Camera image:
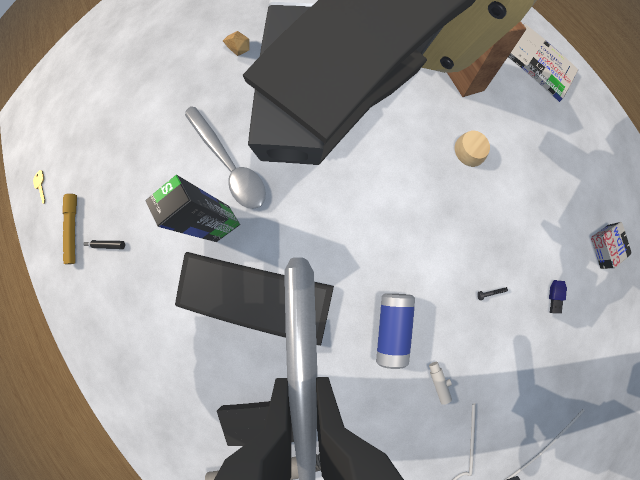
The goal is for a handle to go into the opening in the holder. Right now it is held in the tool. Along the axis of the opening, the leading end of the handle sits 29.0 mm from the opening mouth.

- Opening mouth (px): (287, 155)
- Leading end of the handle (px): (299, 259)
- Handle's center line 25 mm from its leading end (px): (301, 332)
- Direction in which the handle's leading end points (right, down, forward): [-0.04, -0.96, 0.28]
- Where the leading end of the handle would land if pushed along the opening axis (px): (305, 175)
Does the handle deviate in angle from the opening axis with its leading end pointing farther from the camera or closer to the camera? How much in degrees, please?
21° farther
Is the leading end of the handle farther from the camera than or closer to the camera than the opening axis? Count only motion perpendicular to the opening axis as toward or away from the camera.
Farther
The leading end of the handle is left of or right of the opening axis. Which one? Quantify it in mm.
5.5 mm right
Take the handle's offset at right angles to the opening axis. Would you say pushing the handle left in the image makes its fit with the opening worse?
No
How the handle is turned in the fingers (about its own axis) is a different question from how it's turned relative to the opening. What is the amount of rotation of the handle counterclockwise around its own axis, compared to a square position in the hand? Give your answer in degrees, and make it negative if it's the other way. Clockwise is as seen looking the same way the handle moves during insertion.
22
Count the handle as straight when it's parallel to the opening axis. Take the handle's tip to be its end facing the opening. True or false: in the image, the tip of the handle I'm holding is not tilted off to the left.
False
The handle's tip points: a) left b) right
a
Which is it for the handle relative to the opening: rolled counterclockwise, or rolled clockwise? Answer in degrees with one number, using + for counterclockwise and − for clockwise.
22
